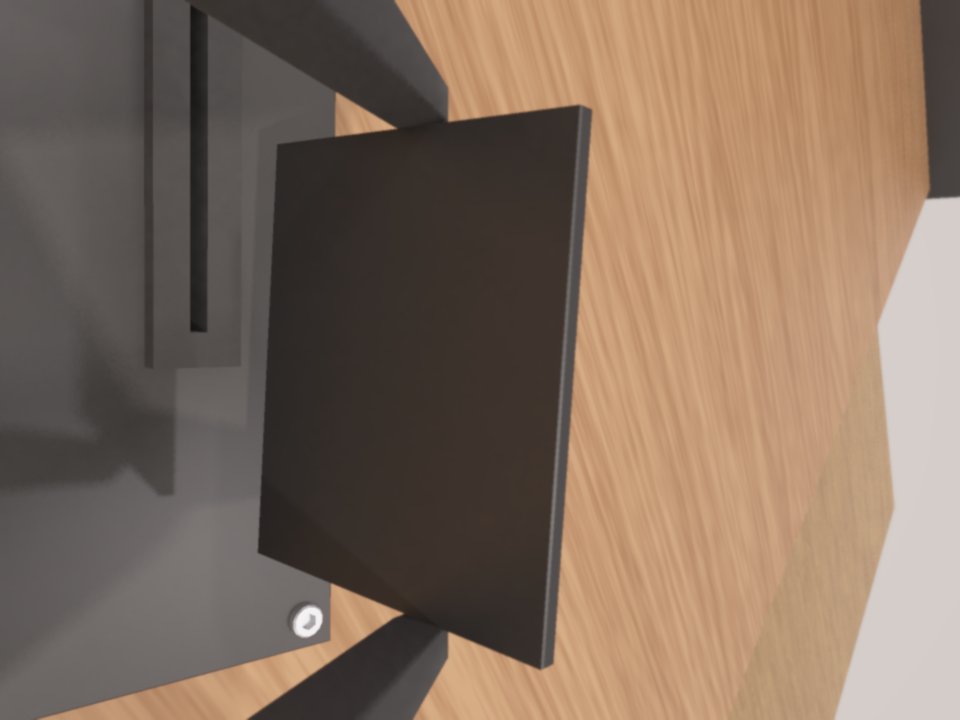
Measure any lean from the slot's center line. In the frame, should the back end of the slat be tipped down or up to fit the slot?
up

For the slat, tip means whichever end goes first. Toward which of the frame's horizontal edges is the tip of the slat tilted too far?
Toward the top edge

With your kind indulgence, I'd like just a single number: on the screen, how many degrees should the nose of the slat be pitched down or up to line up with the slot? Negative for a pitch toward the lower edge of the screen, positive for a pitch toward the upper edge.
-4°

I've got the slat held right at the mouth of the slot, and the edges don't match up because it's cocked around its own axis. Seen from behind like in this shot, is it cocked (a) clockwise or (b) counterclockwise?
a

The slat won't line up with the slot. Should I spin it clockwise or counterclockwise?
Spin it 2° counterclockwise.

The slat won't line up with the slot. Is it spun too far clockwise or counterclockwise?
It's spun 2° too far clockwise.

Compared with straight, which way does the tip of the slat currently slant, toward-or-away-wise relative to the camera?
Toward the camera

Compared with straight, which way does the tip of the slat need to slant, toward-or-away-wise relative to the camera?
Away from the camera

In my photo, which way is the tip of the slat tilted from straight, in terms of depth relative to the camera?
Toward the camera

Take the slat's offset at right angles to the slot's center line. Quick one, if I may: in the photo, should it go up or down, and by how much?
Up, 32.2 mm

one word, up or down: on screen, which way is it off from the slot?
down
